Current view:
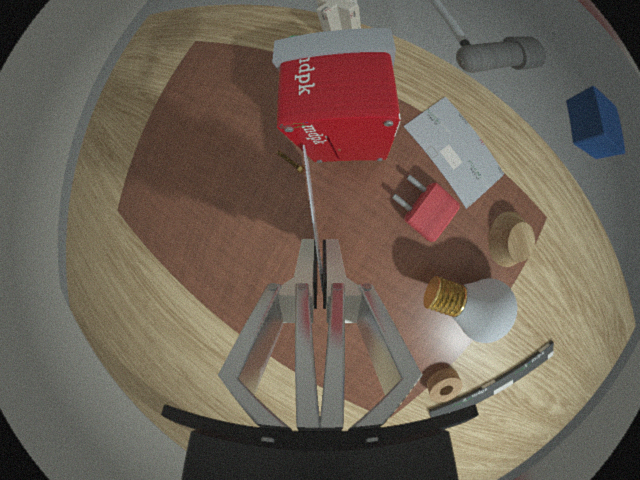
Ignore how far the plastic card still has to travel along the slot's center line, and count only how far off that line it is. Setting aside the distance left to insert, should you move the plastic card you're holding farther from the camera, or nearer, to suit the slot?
Nearer

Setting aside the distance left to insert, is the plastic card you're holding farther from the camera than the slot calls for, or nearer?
Farther

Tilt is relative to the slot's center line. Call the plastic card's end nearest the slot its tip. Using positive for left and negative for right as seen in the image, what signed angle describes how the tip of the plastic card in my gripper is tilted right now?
6°

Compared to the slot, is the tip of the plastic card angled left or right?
Left.

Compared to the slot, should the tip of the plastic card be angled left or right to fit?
Right.

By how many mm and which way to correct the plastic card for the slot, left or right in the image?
18.3 mm right

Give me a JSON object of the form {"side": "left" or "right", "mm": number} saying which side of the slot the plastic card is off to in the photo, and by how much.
{"side": "left", "mm": 18.3}

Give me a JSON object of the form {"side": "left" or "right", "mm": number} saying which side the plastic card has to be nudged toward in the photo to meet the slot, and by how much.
{"side": "right", "mm": 18.3}
